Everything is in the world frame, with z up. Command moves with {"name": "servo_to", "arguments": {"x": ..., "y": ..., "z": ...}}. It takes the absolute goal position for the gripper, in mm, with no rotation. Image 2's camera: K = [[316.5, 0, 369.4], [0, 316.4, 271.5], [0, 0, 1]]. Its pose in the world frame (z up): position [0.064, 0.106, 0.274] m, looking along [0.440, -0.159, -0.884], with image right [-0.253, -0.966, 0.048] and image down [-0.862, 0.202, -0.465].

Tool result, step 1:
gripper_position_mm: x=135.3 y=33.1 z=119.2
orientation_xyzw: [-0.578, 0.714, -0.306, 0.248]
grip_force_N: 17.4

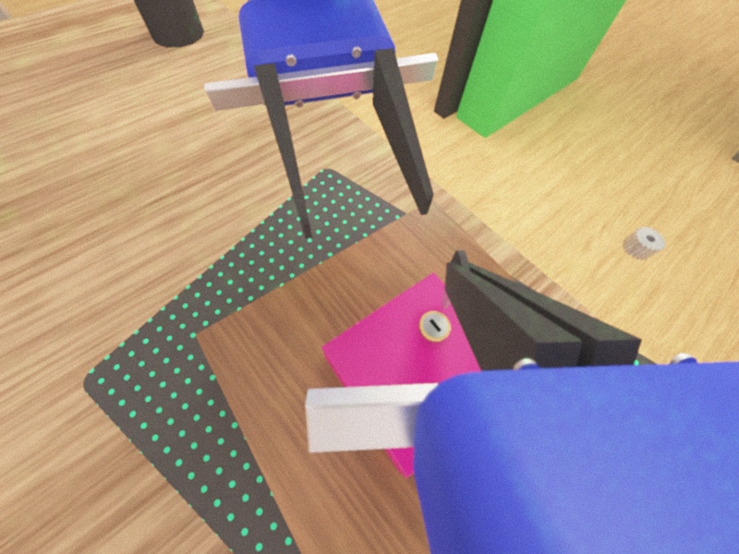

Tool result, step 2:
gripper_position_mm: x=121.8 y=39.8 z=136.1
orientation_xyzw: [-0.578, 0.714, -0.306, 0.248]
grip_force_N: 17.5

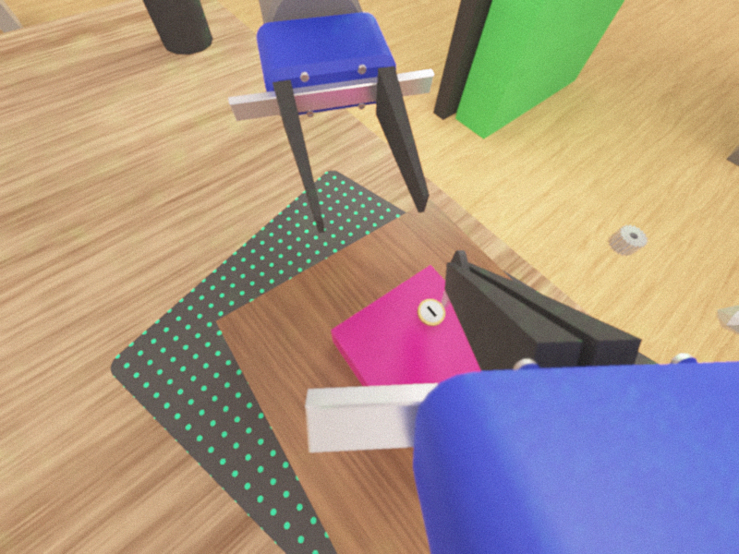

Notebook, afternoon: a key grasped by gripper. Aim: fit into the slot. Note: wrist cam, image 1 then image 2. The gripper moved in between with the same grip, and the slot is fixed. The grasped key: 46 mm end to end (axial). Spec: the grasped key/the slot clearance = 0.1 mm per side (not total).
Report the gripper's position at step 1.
x=135.3 y=33.1 z=119.2
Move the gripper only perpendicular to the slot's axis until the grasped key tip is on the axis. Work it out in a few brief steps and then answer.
Now at x=121.8 y=39.8 z=136.1
Move by x=2.2 y=2.2 z=0.0
x: 121.8 + 2.2 = 124.0
y: 39.8 + 2.2 = 42.0
z: 136.1 + 0.0 = 136.1
=> {"name": "servo_to", "arguments": {"x": 124.0, "y": 42.0, "z": 136.1}}
